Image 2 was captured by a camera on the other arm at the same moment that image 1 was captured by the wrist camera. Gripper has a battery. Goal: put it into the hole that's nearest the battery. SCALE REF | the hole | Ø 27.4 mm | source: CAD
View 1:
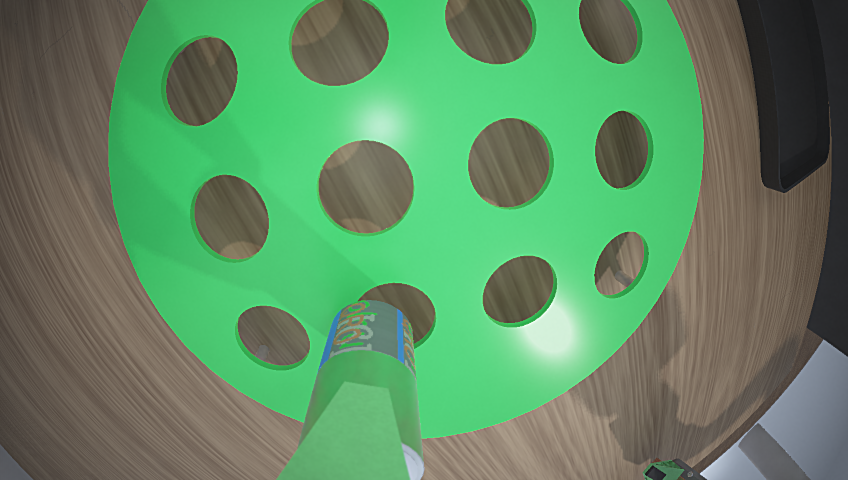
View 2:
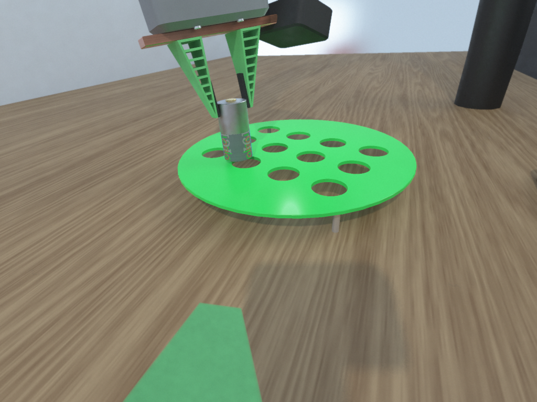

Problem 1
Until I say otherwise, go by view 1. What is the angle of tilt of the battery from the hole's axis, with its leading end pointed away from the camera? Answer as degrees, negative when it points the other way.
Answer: +0.3

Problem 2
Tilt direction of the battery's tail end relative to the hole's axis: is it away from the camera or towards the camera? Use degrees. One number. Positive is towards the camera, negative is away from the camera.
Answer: +0.3

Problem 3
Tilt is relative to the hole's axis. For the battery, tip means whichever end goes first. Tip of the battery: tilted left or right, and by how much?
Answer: Right by 3.0°

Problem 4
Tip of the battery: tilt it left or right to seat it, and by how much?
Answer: Left by 3.0°

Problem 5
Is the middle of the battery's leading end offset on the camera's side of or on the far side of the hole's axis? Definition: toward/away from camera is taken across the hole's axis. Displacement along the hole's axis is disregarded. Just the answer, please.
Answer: far side

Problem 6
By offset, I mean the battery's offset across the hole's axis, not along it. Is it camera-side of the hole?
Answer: No.
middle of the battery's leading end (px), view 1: (371, 335)
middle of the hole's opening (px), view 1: (394, 320)
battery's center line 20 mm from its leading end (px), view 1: (367, 377)
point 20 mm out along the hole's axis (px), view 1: (397, 359)
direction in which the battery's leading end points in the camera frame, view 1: [-0.07, -0.32, 0.94]
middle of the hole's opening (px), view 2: (246, 162)
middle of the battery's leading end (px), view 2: (238, 156)
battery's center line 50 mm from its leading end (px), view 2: (230, 100)
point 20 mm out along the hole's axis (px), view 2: (244, 141)
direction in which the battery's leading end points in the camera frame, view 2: [0.08, 0.87, 0.49]
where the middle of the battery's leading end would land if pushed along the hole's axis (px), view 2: (239, 160)
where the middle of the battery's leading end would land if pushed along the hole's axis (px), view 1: (371, 328)

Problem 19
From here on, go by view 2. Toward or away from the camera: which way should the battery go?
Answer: Toward the camera

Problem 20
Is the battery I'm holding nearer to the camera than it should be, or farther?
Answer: It's farther than it should be.
